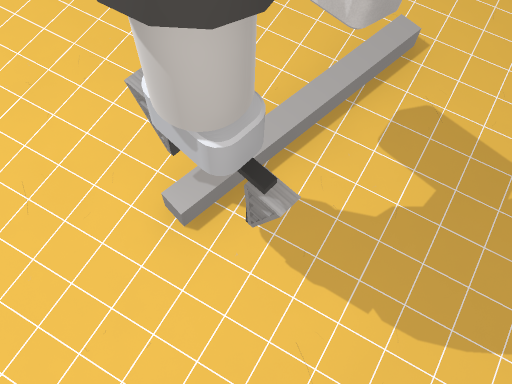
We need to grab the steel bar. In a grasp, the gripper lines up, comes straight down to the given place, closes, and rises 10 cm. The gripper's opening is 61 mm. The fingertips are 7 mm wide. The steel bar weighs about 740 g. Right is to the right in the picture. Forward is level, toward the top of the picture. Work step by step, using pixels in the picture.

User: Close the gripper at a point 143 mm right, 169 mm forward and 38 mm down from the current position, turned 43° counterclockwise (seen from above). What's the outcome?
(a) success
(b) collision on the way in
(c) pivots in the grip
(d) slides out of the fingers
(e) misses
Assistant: Open fingertips: (361, 21) and (436, 24)
Their height above the table: 8 mm
Way in: clear.
The fingers overlap it by 11 mm from their tips.
They meet a corner or a slope.
That's too steep for friction to hold.
Answer: d
